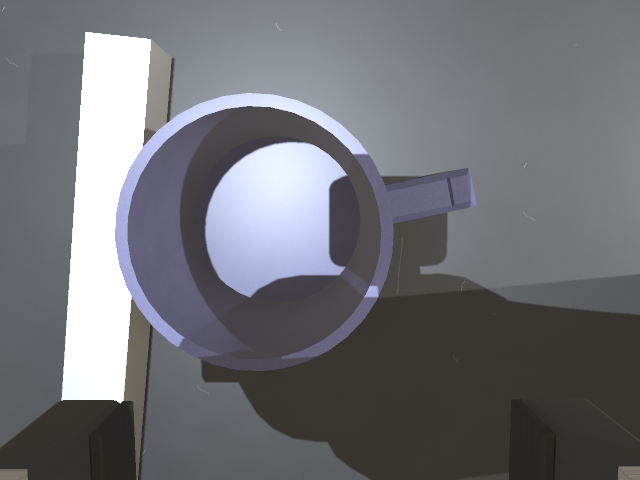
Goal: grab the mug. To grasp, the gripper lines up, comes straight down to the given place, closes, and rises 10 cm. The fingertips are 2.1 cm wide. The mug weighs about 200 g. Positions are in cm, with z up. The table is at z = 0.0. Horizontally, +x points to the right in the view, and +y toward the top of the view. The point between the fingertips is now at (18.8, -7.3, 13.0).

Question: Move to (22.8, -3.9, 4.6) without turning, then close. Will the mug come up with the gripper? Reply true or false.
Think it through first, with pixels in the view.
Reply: Open fingertips: (329, 240) and (538, 239)
Their height above the table: 4.6 cm
Way in: clear.
The fingers overlap it by 3.6 cm from their tips.
Width at the pads: 0.5 cm
Once gripped, the pads press on it about 5° from head-on.
Weight: about 200 g
Center of mass: (286, 221), 3.3 cm horizontally from the middle of where it's gripped
The pads can hold that.
Answer: true

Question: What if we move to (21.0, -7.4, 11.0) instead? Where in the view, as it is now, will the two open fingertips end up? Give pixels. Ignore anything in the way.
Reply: (259, 416) and (571, 415)

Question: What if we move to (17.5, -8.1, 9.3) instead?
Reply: (137, 413) and (409, 412)
